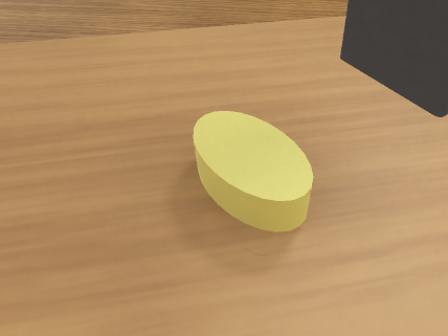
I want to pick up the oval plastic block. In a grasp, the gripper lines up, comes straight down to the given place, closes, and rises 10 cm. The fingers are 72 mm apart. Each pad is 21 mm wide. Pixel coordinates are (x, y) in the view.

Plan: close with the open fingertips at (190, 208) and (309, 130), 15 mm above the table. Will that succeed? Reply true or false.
true
